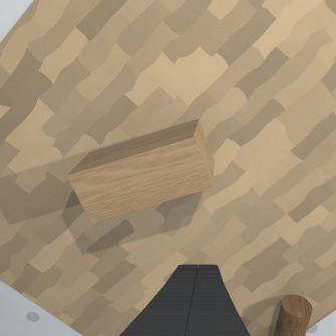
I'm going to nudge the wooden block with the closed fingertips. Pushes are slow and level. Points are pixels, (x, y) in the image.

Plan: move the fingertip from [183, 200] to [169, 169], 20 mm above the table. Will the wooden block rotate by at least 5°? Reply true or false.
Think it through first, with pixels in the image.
In the image, it goes mostly up.
The center of mass is at [146, 168].
The push's line passes right of the center of mass.
Pushing up, right of the center of mass, turns it counterclockwise.
Answer: true
